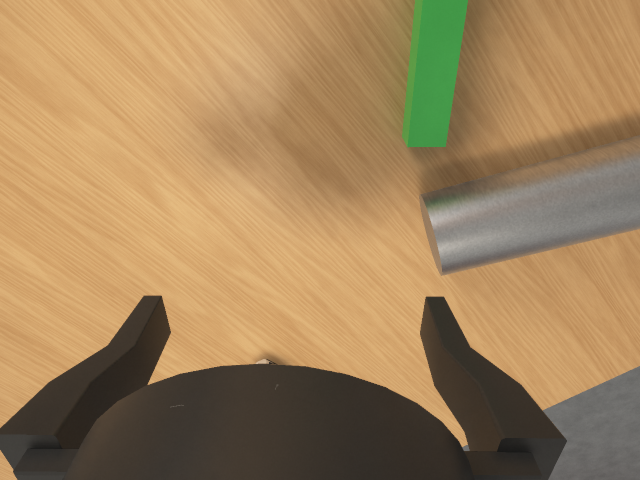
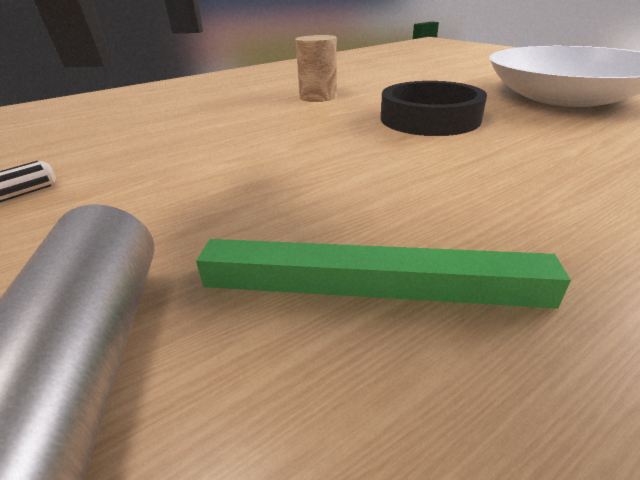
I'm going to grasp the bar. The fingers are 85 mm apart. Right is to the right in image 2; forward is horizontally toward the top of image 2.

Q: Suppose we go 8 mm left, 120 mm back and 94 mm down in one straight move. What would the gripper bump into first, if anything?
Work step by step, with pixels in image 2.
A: Path of the gripper's tip: (148, 45) to (80, 393)
Height above the table: 92 mm to -2 mm
After 83 mm, a finger hits the solid steel rod at (39, 278).
Answer: The solid steel rod
